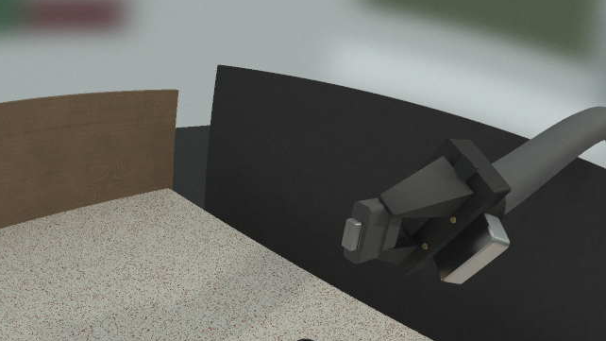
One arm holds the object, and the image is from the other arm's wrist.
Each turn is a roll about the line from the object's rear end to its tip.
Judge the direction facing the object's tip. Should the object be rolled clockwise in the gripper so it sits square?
Yes
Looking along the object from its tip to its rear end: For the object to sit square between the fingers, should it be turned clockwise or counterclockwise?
Clockwise
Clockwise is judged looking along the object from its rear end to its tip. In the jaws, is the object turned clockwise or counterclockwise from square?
Clockwise
